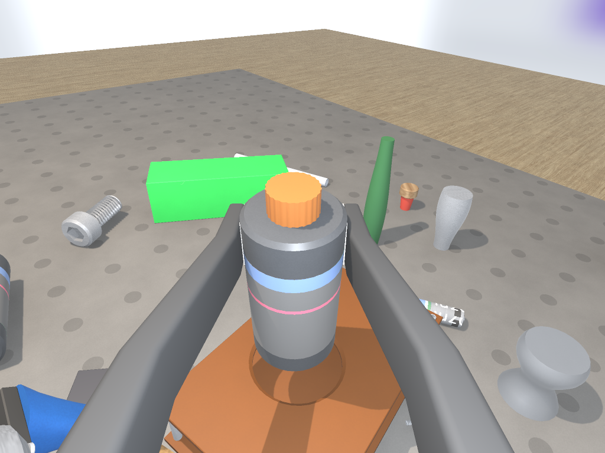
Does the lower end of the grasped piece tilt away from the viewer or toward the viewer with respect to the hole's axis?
away

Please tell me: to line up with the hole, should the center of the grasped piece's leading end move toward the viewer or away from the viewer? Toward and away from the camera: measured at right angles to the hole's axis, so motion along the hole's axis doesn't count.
toward

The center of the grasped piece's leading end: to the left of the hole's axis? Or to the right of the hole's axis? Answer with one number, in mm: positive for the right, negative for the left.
-2.4

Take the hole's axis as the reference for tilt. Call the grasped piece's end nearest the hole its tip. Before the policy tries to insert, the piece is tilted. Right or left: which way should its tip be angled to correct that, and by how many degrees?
Left, 2 degrees

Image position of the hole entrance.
[297, 359]

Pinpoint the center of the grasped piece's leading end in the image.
[294, 336]

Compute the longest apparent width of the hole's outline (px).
90

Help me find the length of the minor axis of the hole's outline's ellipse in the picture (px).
78

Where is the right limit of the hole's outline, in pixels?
[342, 361]

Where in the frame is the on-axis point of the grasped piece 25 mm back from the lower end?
[294, 308]

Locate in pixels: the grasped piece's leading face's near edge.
[292, 369]

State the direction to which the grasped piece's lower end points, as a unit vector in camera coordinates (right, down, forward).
[-0.01, 0.78, 0.63]

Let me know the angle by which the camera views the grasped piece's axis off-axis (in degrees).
34

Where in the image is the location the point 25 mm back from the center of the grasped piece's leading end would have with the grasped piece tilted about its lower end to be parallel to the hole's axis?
[295, 305]

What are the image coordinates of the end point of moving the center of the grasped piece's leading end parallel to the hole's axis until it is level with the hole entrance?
[293, 355]

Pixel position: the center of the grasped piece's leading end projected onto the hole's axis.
[298, 340]

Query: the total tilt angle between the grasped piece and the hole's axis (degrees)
5
